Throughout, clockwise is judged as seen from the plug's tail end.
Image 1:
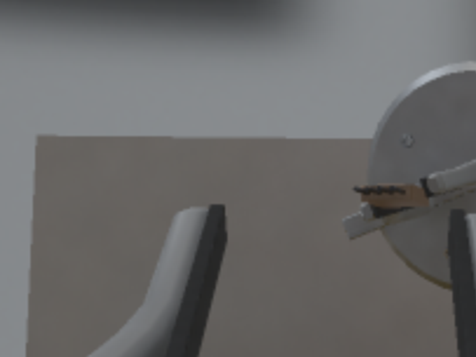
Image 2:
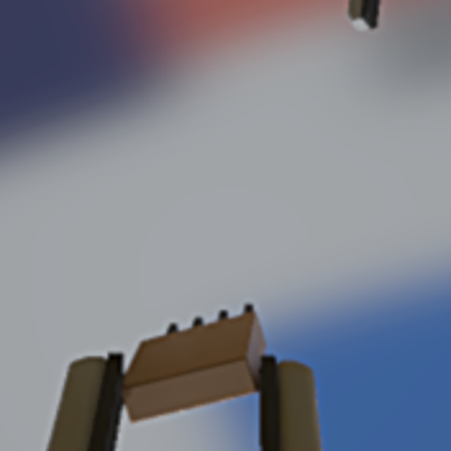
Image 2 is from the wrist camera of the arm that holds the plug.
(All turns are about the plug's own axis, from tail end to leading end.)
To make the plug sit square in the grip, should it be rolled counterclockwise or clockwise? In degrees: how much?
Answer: clockwise, 19°
